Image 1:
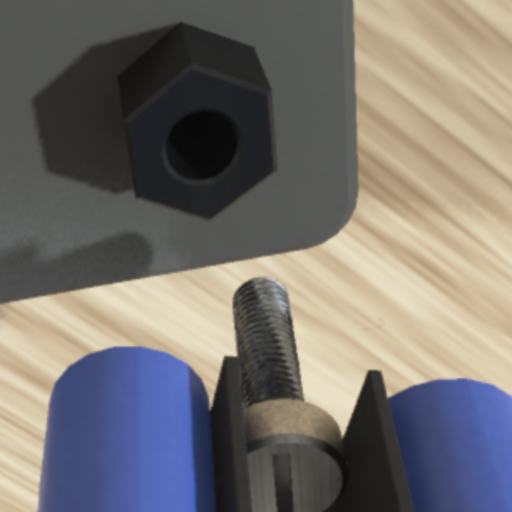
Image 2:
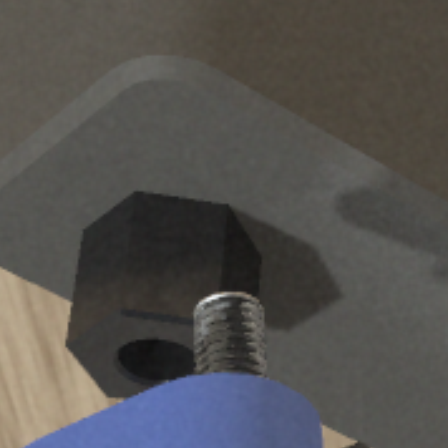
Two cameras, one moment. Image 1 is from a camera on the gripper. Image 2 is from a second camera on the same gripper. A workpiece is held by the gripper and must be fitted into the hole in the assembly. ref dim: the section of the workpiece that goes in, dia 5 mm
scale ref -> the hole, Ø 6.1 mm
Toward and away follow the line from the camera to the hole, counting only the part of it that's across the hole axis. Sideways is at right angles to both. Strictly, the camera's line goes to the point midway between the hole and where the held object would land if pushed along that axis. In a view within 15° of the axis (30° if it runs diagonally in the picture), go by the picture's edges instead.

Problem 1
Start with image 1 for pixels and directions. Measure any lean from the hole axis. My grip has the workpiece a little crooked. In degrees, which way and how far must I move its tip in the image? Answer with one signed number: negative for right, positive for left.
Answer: 5°

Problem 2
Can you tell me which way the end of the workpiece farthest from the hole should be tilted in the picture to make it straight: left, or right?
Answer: Right

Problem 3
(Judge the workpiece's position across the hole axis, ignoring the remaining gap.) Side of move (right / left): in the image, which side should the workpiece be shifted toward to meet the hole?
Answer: Left

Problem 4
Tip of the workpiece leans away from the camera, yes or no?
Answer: No

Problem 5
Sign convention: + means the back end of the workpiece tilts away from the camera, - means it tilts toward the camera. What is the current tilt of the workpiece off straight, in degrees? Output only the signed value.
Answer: +5

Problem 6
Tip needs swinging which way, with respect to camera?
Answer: Away from the camera.

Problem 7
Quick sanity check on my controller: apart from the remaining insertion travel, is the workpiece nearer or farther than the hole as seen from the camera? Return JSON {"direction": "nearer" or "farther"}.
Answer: {"direction": "farther"}
